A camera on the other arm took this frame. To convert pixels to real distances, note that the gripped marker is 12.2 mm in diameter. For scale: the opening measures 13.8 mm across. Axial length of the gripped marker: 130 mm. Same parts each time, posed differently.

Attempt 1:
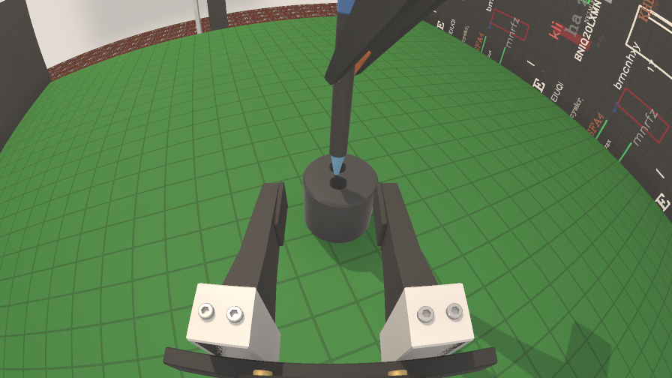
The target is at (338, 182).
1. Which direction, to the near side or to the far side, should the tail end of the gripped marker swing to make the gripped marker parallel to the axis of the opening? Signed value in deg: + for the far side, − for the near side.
-5
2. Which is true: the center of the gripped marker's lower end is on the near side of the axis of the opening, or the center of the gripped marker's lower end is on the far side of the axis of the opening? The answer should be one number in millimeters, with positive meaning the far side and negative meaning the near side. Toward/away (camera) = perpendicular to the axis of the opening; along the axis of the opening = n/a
-0.7
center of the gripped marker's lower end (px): (335, 180)

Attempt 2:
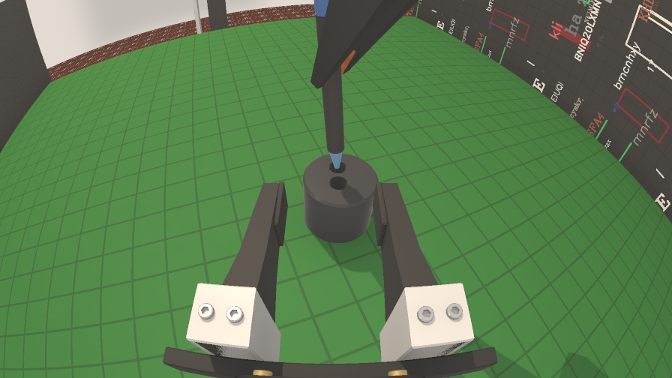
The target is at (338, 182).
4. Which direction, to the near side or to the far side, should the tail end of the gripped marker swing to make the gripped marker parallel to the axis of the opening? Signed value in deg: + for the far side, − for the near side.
+2
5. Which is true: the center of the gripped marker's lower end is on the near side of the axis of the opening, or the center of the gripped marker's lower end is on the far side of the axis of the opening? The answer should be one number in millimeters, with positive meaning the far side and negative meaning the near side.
+6.7
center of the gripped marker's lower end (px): (337, 172)

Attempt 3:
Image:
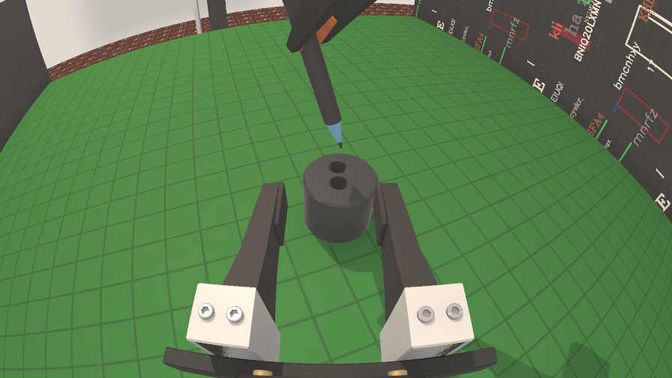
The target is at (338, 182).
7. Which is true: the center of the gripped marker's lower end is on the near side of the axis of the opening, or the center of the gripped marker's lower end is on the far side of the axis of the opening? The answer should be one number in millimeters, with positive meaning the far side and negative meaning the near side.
+11.2
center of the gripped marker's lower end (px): (341, 147)

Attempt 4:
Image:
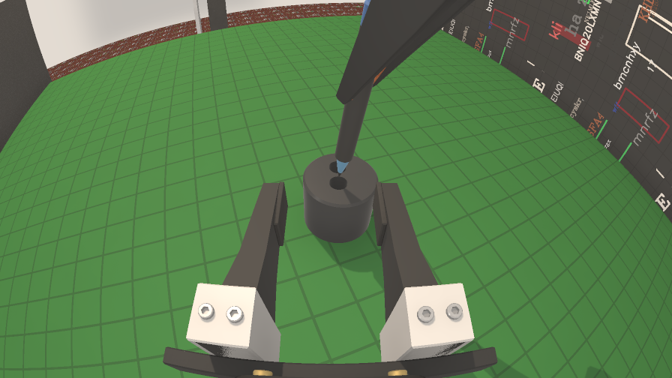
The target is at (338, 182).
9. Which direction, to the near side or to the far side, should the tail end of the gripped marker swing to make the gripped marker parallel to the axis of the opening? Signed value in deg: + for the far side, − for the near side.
+11
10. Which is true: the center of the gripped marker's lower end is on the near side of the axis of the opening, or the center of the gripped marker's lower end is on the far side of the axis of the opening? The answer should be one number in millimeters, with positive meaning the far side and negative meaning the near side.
0.0
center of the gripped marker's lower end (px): (339, 175)

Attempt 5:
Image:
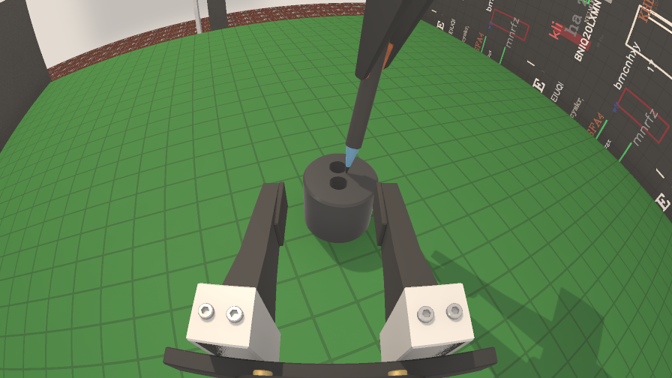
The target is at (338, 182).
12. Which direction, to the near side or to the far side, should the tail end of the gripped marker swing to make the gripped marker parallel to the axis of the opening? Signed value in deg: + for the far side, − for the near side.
-12
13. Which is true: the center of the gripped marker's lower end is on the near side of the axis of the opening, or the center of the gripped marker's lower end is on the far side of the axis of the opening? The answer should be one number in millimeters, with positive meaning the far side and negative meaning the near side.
+11.4
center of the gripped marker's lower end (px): (346, 172)

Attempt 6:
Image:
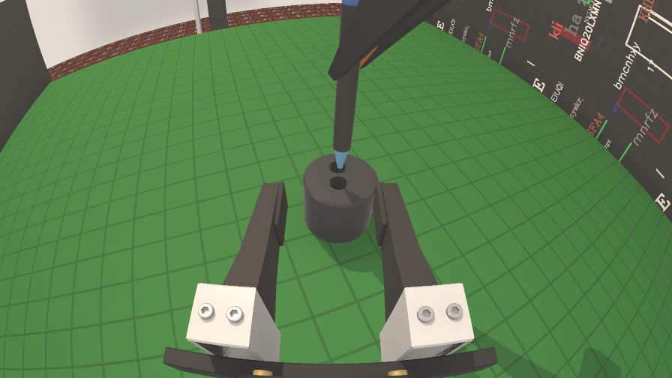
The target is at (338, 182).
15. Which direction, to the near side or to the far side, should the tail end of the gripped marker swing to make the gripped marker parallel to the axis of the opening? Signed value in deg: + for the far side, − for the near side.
0
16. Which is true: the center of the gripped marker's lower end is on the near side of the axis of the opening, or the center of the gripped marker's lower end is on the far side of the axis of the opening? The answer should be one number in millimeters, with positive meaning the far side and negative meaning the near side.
0.0
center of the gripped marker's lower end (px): (339, 173)

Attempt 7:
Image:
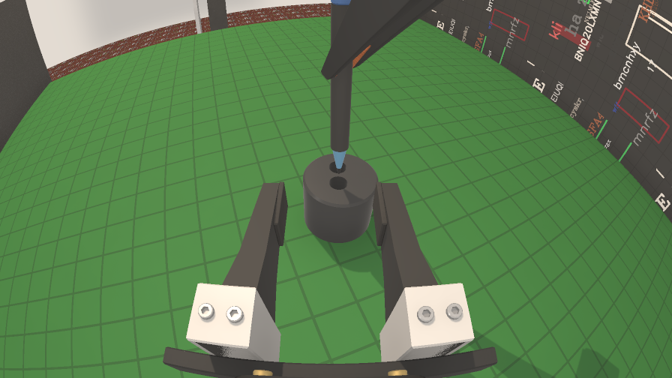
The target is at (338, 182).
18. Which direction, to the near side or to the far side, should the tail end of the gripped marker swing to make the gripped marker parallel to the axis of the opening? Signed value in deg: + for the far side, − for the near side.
-1
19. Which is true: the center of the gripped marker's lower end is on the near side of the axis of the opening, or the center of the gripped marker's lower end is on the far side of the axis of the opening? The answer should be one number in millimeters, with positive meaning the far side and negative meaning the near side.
-0.5
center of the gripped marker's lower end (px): (338, 173)

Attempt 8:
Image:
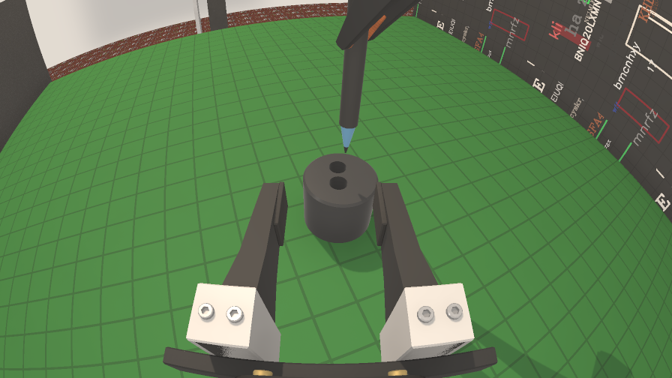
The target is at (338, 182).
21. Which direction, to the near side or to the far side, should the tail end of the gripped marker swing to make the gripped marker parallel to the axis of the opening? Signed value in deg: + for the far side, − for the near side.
0
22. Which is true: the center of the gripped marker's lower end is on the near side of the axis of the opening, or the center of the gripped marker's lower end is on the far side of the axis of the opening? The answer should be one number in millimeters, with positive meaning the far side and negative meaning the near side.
+4.5
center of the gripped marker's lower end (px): (345, 152)
